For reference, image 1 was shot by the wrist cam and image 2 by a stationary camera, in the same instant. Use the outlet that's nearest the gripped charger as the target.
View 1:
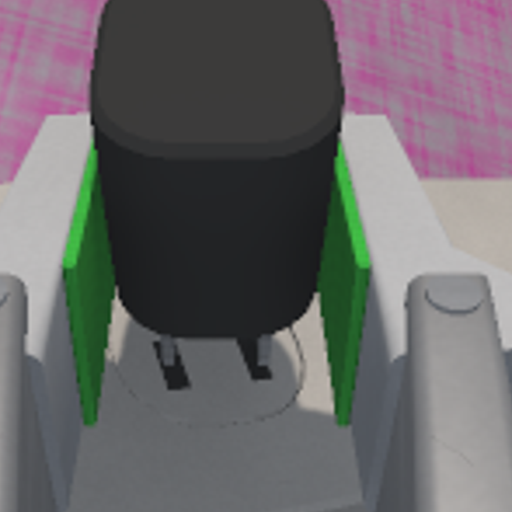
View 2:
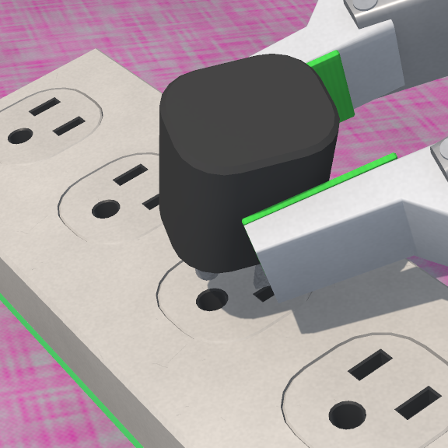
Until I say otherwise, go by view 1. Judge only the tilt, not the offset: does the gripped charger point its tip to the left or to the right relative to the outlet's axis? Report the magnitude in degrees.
13 degrees right
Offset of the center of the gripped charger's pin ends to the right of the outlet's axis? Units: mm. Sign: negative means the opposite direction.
+0.8
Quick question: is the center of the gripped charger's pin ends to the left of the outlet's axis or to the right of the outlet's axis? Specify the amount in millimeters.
0.8 mm right
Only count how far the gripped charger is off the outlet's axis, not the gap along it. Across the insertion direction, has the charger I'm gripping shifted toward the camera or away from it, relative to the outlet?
It has shifted toward the camera.
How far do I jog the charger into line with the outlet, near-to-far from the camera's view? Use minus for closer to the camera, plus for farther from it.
+0.6 mm
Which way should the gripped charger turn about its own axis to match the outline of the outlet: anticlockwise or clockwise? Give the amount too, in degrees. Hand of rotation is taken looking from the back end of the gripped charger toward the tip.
18 degrees anticlockwise
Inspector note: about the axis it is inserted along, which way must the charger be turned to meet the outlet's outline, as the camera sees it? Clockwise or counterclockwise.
counterclockwise
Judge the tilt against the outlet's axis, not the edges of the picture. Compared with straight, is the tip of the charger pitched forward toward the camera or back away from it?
The tip is pitched back away from the camera.
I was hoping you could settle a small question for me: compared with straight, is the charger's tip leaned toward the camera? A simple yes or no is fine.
No
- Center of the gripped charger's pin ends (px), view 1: (216, 316)
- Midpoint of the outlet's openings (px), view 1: (202, 331)
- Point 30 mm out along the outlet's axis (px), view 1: (271, 182)
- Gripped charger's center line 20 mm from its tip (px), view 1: (216, 225)
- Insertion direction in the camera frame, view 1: [-0.29, 0.70, 0.65]
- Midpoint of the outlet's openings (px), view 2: (234, 285)
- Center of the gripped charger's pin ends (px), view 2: (234, 264)
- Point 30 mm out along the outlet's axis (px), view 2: (211, 172)
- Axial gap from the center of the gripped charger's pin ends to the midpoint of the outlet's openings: 5.0 mm
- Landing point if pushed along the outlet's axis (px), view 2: (237, 282)
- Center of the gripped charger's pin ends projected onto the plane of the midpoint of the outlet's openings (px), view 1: (206, 337)
